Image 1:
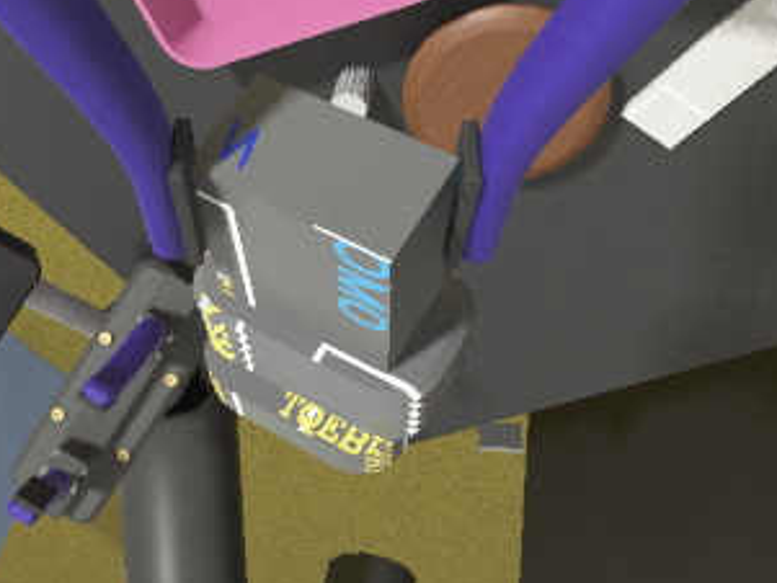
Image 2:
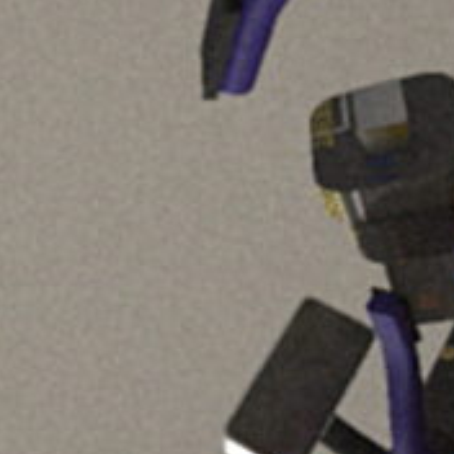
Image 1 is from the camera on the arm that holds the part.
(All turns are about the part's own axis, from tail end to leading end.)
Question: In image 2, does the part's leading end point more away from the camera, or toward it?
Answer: Toward
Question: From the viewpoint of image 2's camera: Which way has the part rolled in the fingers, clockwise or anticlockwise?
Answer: Anticlockwise
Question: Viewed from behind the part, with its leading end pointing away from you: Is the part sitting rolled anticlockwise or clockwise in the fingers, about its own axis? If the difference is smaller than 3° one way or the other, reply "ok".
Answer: Clockwise
